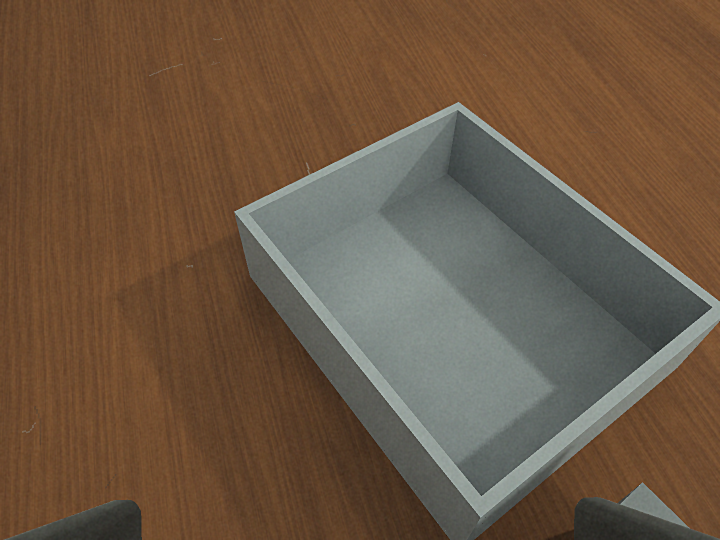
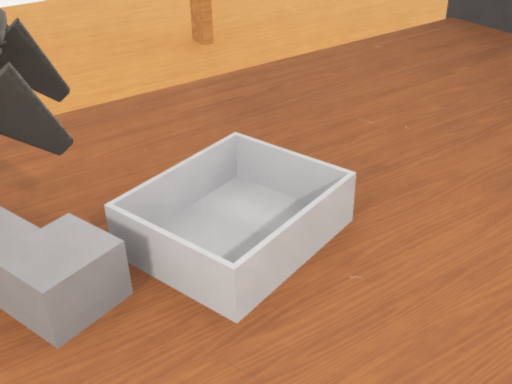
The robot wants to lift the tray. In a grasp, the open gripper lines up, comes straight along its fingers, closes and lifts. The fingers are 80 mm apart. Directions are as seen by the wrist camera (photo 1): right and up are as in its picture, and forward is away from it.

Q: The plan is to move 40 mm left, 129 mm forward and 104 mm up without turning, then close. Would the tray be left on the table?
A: Yes.

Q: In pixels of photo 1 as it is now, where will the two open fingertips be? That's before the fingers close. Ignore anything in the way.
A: (159, 130) and (358, 130)
